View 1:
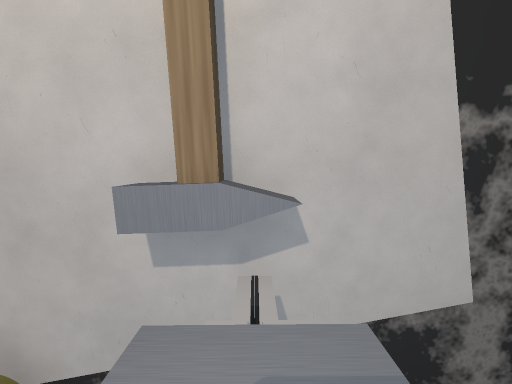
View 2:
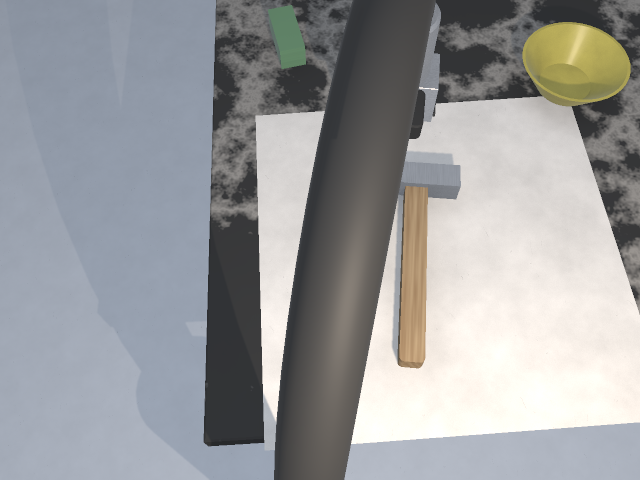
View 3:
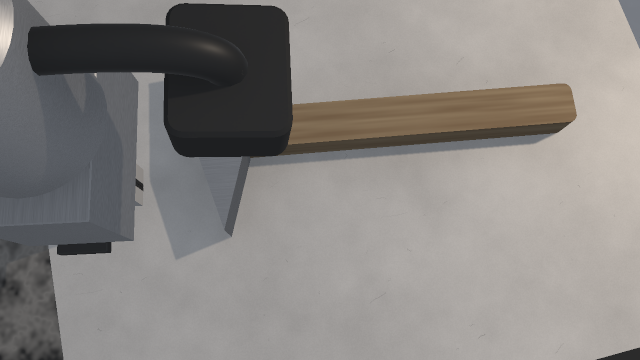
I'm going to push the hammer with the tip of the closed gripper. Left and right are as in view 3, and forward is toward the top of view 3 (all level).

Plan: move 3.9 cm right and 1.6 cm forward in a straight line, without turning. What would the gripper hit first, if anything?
The hammer
